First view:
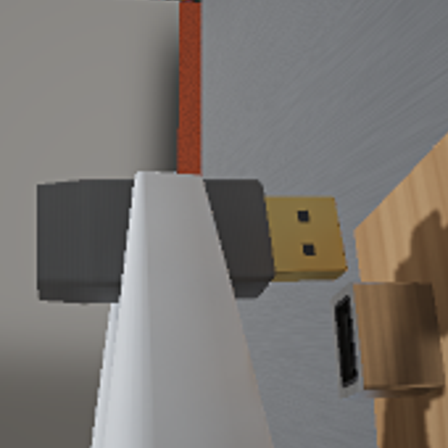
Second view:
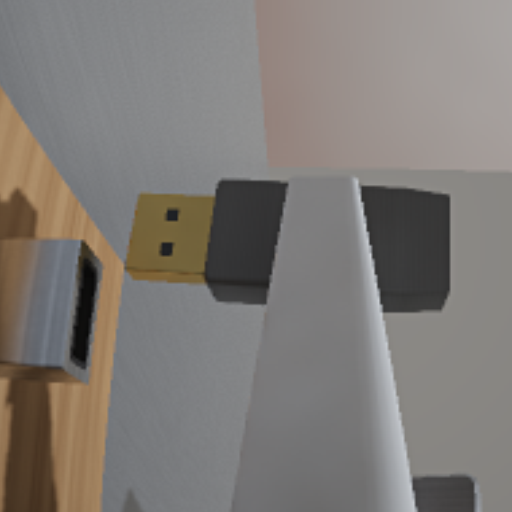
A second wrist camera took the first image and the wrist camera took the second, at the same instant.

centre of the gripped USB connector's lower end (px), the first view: (336, 238)
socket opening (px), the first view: (346, 341)
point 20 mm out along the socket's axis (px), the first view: (221, 341)
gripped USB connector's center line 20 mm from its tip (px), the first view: (207, 240)
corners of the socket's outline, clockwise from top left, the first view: (336, 308), (348, 299), (356, 377), (343, 383)
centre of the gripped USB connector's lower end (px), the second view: (135, 236)
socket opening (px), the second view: (84, 313)
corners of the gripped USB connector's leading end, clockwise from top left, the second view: (138, 191), (146, 205), (132, 280), (123, 269)
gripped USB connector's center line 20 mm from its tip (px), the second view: (271, 243)
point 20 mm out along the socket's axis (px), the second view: (237, 318)
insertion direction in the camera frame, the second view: [-1.00, -0.01, 0.01]
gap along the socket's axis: 3.2 mm
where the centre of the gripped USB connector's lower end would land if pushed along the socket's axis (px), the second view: (114, 235)
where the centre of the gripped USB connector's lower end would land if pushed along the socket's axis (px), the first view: (355, 238)
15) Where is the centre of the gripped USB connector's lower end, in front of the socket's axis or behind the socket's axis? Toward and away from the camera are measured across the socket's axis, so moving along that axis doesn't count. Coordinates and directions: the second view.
behind
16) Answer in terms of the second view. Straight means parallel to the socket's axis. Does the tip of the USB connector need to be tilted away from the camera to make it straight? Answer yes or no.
no
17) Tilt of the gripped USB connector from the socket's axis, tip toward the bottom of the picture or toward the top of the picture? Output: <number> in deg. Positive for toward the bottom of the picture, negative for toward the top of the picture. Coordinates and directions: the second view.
-2
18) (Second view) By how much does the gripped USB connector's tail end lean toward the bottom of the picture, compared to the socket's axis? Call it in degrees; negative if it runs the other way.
2
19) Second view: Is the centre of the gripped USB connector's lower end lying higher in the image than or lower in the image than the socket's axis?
higher
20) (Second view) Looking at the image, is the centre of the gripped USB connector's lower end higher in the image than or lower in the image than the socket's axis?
higher
